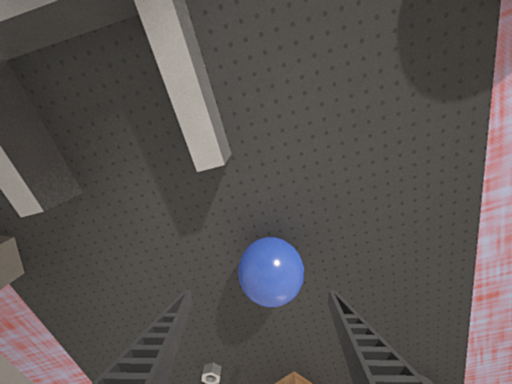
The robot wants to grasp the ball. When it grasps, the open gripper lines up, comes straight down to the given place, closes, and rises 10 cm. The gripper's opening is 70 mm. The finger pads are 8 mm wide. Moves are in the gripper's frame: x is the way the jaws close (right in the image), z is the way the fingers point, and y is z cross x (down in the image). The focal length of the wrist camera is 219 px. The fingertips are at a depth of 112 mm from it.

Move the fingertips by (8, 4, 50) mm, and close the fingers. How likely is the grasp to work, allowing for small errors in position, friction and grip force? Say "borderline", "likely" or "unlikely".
unlikely

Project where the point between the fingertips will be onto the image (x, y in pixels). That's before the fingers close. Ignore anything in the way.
(271, 246)

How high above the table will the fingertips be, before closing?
27 mm

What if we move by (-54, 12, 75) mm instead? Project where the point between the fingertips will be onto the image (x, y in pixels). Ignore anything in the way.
(196, 236)

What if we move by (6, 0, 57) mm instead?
(267, 235)
